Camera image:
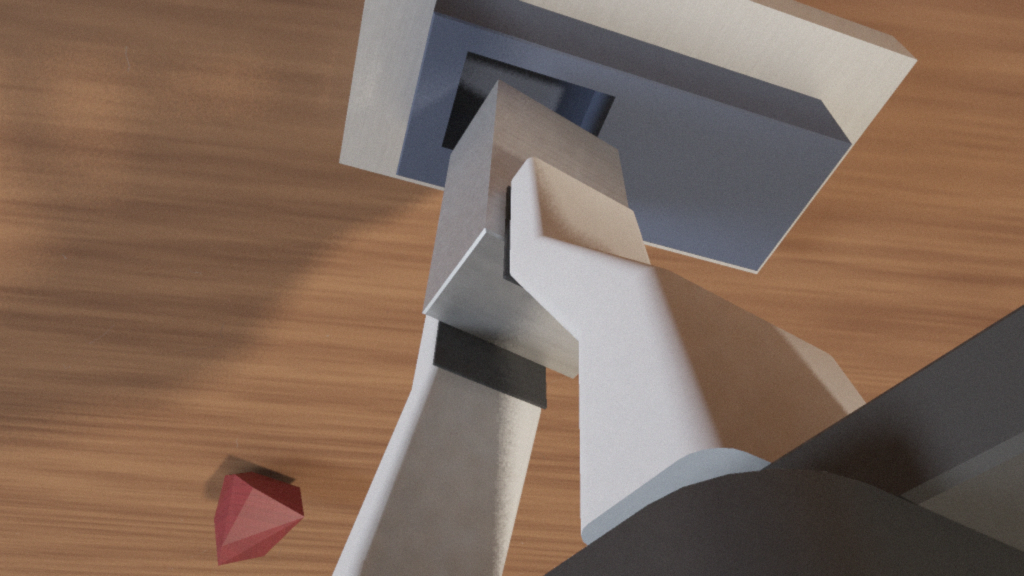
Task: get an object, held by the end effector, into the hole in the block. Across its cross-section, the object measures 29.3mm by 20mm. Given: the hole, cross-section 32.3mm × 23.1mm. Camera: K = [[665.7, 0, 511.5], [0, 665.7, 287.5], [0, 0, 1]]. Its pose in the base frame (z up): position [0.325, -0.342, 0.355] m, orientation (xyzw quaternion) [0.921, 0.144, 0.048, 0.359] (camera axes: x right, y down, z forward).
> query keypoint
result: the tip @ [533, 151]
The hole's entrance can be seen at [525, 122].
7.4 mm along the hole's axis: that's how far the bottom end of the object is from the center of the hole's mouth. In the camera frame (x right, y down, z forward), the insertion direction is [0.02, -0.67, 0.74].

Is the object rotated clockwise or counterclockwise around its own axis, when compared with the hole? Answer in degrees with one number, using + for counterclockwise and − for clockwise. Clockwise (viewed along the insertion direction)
-14
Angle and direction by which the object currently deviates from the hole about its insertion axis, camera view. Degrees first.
14° clockwise
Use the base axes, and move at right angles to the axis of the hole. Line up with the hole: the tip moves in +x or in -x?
-x
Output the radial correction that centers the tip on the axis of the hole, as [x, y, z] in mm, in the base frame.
[-2.4, 2.0, 0.0]
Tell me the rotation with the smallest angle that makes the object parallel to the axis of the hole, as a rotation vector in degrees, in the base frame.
[0, 1, 0]
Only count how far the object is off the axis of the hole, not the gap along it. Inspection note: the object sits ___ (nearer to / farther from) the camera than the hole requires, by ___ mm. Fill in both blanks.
Farther from, 3 mm
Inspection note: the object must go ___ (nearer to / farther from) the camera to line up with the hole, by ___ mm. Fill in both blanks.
Nearer to, 3 mm
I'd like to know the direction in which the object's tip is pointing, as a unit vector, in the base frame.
[0.01, 0.00, -1.00]
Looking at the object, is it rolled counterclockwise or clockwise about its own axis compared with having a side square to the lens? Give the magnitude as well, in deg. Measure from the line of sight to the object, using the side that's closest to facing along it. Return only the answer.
33 degrees clockwise
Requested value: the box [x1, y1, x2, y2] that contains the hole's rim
[441, 51, 615, 184]
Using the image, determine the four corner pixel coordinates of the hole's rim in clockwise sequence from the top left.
[467, 51], [615, 96], [576, 184], [441, 146]
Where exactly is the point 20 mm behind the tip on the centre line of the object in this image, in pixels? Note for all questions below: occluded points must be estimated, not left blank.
[533, 205]
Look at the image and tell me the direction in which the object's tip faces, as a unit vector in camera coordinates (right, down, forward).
[0.02, -0.67, 0.74]
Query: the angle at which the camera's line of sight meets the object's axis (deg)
30
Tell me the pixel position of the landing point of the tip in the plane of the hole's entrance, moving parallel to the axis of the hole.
[533, 133]
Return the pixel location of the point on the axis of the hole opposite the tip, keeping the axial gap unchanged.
[525, 139]
